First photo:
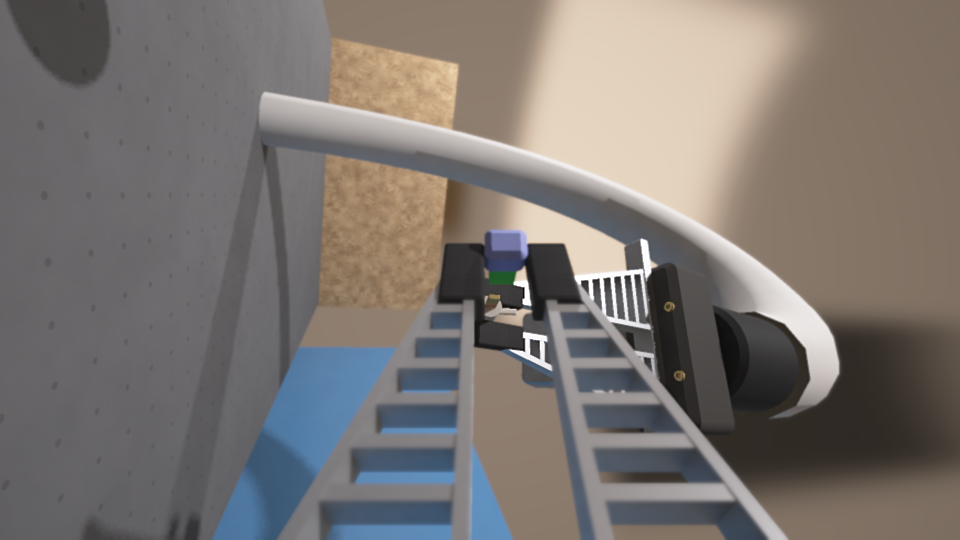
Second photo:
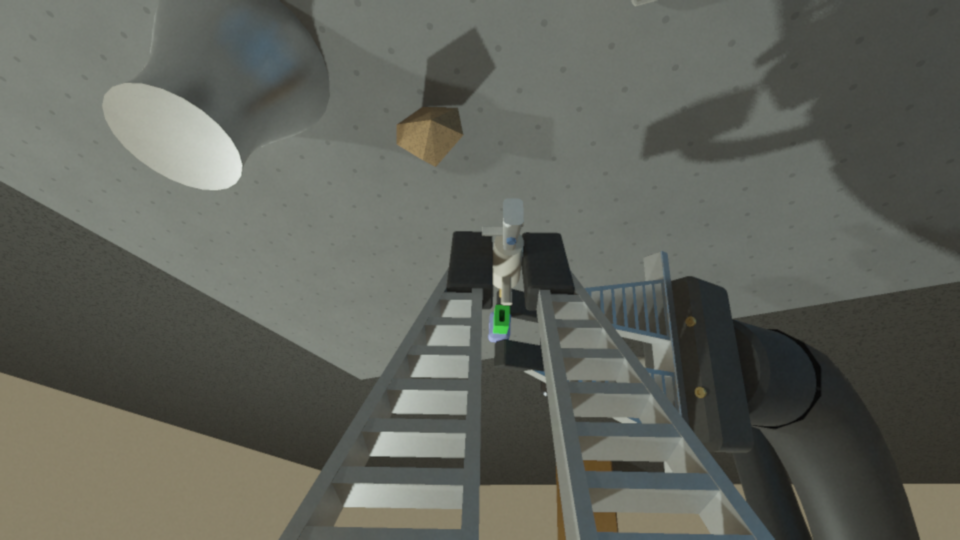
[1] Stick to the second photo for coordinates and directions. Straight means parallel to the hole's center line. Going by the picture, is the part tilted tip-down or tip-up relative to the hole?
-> tip-down
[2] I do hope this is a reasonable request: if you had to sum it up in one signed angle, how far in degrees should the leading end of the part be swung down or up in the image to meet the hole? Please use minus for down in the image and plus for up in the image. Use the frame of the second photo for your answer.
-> +6°
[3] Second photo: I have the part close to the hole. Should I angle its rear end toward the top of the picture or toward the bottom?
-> Bottom
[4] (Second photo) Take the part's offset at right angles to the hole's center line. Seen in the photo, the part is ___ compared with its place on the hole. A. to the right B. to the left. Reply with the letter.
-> B
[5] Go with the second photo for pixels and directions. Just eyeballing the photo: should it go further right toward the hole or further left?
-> It should go further right.
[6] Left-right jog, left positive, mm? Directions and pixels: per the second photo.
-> -1.0 mm
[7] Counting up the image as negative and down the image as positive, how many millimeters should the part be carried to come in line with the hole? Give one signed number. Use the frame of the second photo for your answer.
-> +1.3 mm
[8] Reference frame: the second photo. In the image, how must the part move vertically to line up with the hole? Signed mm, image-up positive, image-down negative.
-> -1.3 mm
